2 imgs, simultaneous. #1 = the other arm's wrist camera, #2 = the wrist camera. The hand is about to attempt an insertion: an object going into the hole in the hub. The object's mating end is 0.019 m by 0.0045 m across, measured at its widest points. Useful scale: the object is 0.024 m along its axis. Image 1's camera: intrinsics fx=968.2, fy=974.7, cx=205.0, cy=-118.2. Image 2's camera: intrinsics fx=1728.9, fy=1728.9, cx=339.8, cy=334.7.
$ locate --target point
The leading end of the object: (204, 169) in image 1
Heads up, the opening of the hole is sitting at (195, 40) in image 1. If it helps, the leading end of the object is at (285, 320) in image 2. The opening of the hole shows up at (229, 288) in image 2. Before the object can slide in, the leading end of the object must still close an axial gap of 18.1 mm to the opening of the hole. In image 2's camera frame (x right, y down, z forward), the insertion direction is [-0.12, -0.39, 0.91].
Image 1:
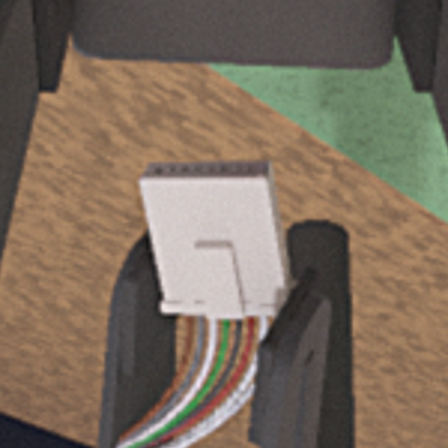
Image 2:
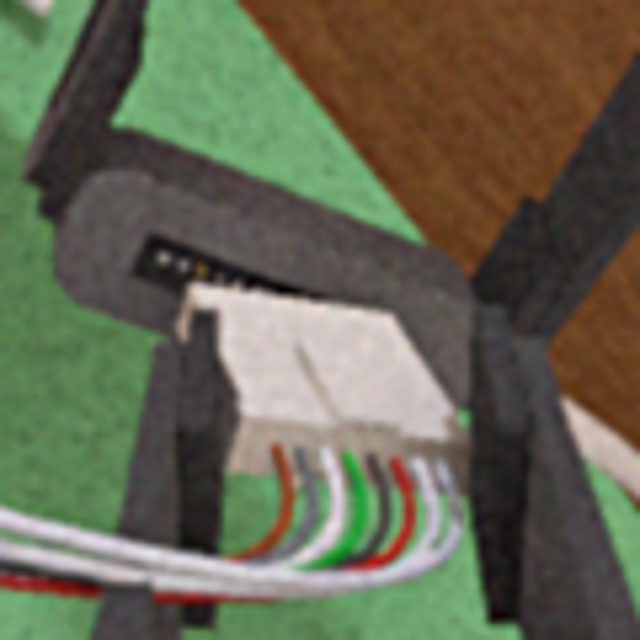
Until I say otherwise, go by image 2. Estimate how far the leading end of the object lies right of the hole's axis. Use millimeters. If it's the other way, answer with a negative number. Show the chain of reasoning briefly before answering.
Leading end at (285, 320), hole at (229, 288)
Gap along the axis ≈ 18.1 mm
Pushed straight in, it lands at (267, 251)
Its miss has a component of 44.7 px right
Scale that way ≈ 10.07 px/mm
Offset = 44.7 / 10.07 = 4.4 mm
So: 4.4
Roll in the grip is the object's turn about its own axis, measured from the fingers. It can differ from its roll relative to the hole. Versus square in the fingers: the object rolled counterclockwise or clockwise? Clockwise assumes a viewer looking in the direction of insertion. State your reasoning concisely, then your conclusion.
Across its leading end, its midline runs from (183, 305) to (381, 335)
Square in the fingers, that would run from (180, 333) to (386, 308)
So it's rolled about 17° clockwise
So: Clockwise
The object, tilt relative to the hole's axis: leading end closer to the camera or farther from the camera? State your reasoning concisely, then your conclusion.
Leading end at (285, 320)
20 mm back along its center line: (346, 433)
If it were straight, that would be at (309, 416)
The difference has a component of 26.8 px farther from the camera
At about 11.29 px/mm, that's 26.8 / 11.29 = 2.4 mm
Its back end leans asin(2.4 / 20) = 7° that way, so its leading end points closer to the camera
So: Closer
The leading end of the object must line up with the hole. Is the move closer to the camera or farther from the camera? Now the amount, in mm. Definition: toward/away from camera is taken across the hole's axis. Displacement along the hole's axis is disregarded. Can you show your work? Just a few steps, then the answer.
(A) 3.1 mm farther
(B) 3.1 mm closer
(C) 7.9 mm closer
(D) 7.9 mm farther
Image 2: leading end at (285, 320), hole at (229, 288)
Image 1: leading end at (204, 169), hole at (195, 40)
Let g be the gap along the axis, d the offset away from image 2's camera, and s the offset to the right in image 2
s ≈ 4.4 mm
In image 2 it looks 3.7 mm out along the axis: 0.37 g + 0.93 d - 0.03 s = 3.7
In image 1 it looks 18.5 mm out along the axis: 0.9 g - 0.33 d + 0.28 s = 18.5
Solving: g = 18.1 mm, d = -3.1 mm
So: A
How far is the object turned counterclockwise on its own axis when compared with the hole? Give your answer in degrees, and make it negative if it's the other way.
9
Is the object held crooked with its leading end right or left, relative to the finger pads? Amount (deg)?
14 degrees left
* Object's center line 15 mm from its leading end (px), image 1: (221, 255)
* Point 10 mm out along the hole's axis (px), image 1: (194, 102)
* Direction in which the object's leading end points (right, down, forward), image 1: [-0.17, -0.94, -0.29]
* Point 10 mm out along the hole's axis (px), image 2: (236, 326)
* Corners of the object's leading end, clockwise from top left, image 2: (190, 282), (389, 313), (374, 356), (177, 328)
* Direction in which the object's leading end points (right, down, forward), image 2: [-0.27, -0.46, 0.85]
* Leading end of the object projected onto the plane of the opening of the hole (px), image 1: (206, 56)
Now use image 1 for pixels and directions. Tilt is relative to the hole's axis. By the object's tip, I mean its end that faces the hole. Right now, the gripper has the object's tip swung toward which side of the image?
Left
